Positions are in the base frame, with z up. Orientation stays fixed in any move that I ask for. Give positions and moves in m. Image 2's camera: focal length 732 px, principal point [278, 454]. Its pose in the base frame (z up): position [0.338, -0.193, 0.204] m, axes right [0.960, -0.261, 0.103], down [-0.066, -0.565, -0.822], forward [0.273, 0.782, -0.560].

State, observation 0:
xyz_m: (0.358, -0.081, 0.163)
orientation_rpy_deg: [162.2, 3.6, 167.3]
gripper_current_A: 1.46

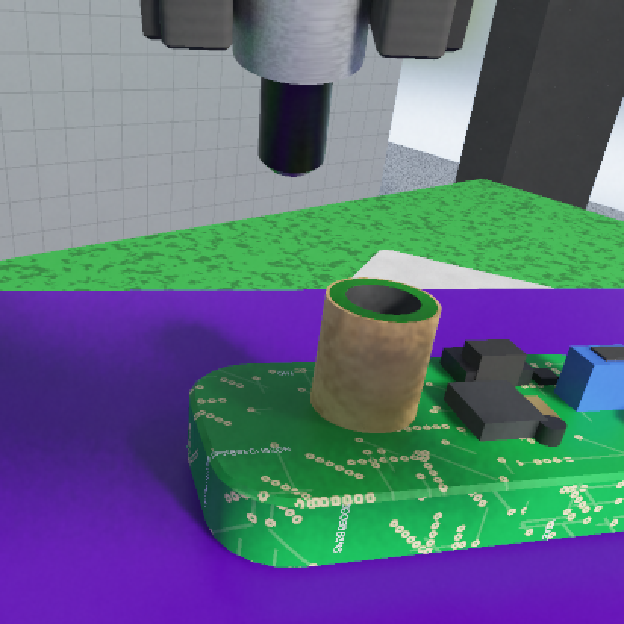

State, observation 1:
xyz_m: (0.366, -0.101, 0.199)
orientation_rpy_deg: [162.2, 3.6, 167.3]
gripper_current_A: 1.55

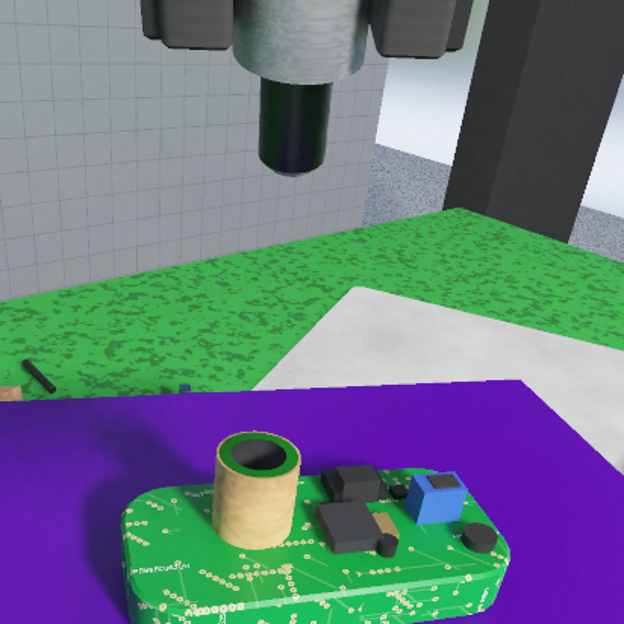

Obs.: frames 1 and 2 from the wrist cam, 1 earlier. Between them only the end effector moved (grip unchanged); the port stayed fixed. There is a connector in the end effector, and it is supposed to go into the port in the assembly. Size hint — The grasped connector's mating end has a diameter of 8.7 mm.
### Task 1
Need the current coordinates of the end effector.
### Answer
(0.366, -0.101, 0.199)

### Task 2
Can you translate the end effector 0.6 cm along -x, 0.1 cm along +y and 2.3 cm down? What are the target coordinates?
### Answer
(0.360, -0.100, 0.176)

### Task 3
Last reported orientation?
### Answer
[162.2, 3.6, 167.3]

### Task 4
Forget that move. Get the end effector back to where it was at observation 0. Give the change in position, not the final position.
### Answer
(-0.008, 0.020, -0.036)
